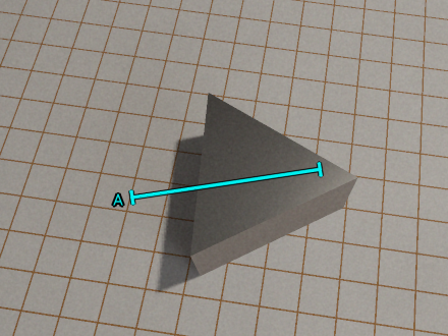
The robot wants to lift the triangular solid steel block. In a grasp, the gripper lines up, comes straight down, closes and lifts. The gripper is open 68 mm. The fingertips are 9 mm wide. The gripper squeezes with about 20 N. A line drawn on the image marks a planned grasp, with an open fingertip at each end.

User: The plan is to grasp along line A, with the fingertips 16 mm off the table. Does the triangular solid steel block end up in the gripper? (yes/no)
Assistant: no
